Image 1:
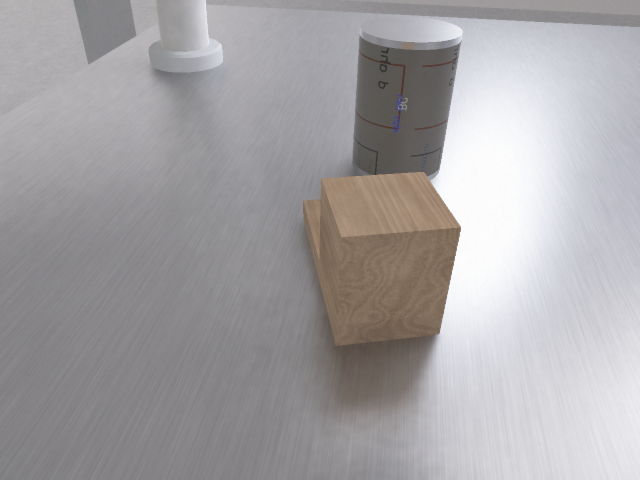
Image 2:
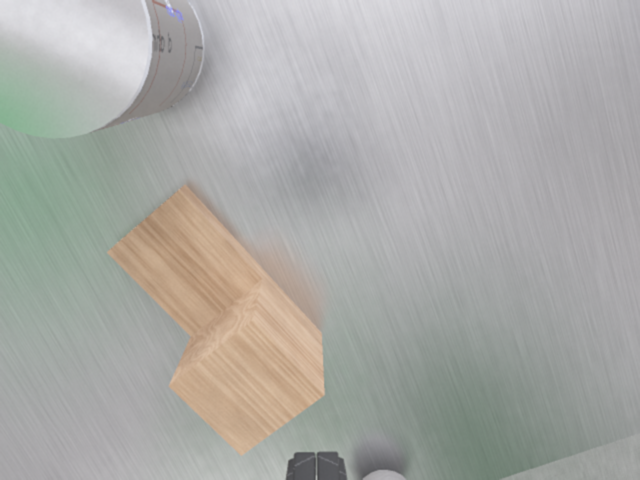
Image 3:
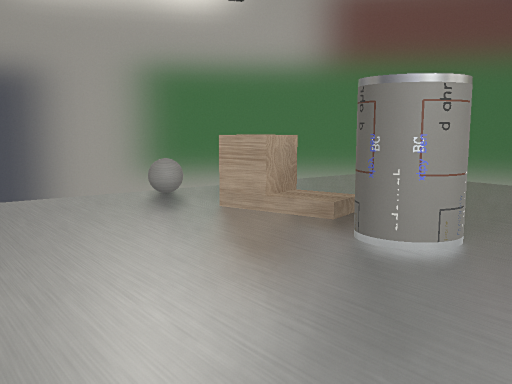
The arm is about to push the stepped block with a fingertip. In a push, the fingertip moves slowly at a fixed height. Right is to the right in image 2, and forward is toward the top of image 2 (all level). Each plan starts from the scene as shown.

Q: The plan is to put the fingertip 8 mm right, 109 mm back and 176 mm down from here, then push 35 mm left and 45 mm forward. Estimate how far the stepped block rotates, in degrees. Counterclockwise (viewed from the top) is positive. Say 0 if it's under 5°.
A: 0

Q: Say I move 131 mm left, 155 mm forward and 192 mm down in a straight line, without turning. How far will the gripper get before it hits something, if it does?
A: About 151 mm

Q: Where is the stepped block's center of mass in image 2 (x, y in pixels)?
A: [239, 336]
